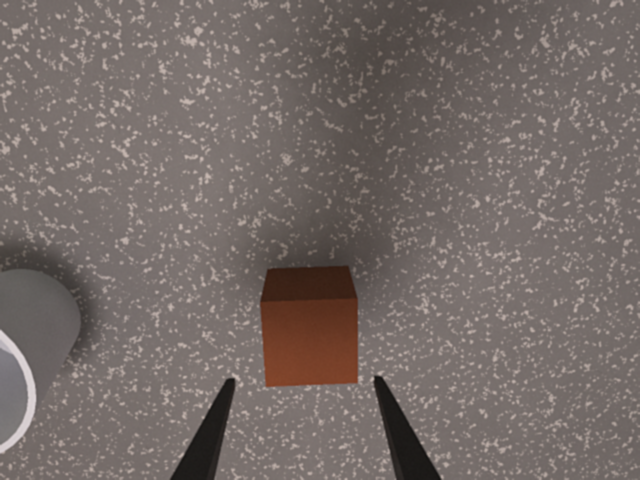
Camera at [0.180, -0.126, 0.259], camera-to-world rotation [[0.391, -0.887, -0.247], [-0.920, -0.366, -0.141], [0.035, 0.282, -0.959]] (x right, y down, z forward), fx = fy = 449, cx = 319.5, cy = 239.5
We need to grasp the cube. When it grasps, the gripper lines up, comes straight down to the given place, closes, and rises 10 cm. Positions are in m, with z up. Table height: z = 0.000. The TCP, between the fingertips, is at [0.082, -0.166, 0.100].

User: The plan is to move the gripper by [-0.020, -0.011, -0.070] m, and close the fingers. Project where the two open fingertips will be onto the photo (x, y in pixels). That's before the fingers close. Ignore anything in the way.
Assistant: [258, 343] and [357, 342]

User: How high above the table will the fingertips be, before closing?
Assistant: 0.031 m

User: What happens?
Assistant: It's held firmly, and lifts cleanly.
